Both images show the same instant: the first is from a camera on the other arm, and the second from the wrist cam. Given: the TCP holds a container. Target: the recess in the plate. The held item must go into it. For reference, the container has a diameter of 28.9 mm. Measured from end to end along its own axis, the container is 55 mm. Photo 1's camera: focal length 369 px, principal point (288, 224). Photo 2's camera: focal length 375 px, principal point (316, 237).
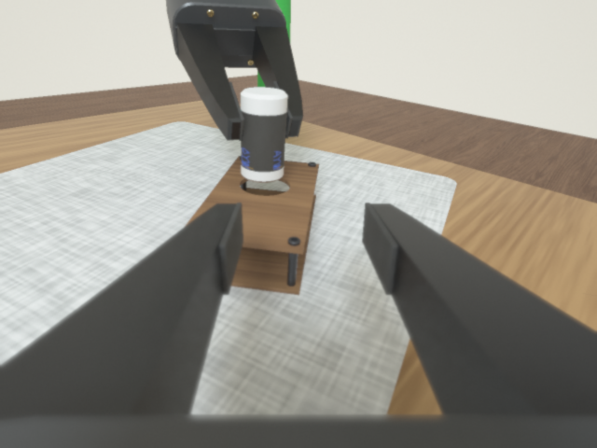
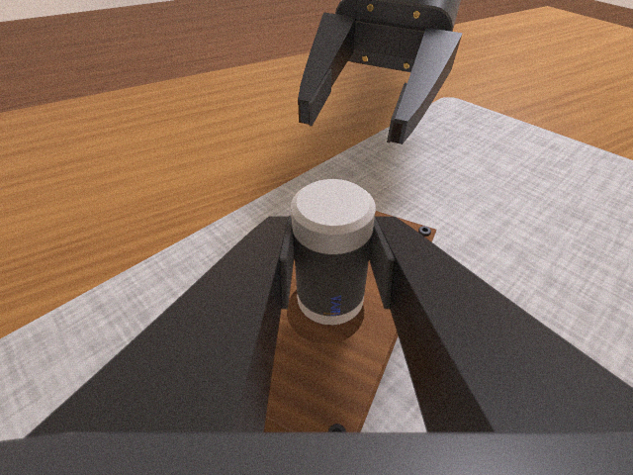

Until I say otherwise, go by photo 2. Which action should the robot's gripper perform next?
It's lined up and straight, so guide it straight in.
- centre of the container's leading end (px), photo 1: (262, 175)
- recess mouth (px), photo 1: (264, 184)
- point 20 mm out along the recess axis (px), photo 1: (265, 157)
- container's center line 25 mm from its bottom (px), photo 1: (263, 139)
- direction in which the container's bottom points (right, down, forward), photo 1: [-0.06, 0.86, 0.50]
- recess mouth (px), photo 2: (325, 309)
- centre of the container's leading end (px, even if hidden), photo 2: (330, 299)
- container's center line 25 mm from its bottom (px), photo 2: (331, 261)
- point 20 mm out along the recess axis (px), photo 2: (326, 281)
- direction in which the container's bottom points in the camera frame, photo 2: [0.01, 0.71, 0.70]
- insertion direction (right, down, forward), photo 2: [0.00, 0.71, 0.70]
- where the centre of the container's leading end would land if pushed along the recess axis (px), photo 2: (330, 308)
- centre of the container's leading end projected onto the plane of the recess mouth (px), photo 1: (262, 185)
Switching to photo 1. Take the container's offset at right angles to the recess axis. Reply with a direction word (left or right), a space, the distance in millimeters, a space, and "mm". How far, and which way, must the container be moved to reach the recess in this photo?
right 2 mm
